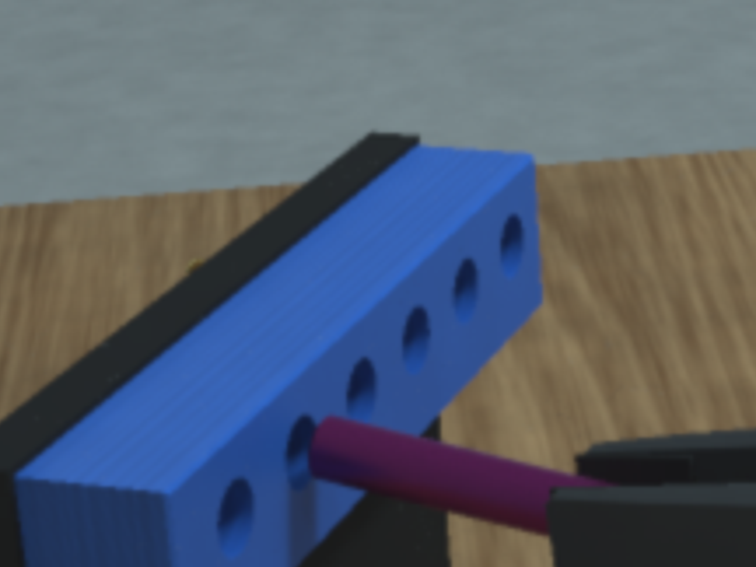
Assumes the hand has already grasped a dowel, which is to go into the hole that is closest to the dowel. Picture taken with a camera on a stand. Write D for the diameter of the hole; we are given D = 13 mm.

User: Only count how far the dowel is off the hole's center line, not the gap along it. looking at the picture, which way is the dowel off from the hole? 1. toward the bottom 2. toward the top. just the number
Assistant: 2

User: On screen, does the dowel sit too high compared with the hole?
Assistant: Yes

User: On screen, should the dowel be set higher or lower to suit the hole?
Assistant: lower

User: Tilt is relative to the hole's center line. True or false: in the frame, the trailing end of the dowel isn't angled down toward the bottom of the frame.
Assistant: False
